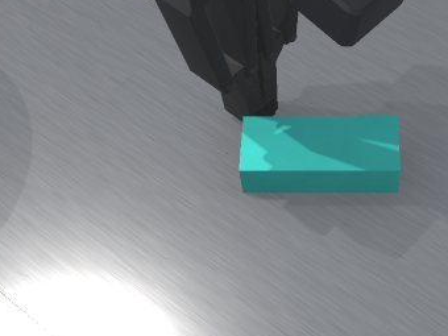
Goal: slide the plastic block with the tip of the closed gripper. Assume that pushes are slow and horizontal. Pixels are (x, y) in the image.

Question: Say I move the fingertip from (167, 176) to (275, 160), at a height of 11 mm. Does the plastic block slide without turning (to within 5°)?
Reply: Yes
